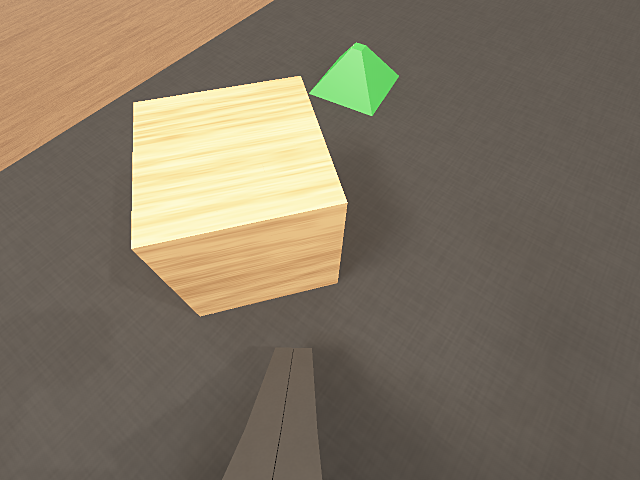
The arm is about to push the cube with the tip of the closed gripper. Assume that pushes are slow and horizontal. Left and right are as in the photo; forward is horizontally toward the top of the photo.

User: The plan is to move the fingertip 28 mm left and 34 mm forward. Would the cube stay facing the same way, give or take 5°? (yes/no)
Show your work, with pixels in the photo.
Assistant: The push goes from [294, 358] to [232, 275].
In the photo, it goes mostly up.
The center of mass is at [247, 203]. Projected to the push's height, it's at [254, 224].
The push's line passes left of the center of mass.
Pushing up, left of the center of mass, turns it clockwise.
Answer: no

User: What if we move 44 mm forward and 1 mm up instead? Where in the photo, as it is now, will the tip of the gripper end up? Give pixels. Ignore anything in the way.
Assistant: [297, 255]

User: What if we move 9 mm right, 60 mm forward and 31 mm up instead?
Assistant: [318, 181]
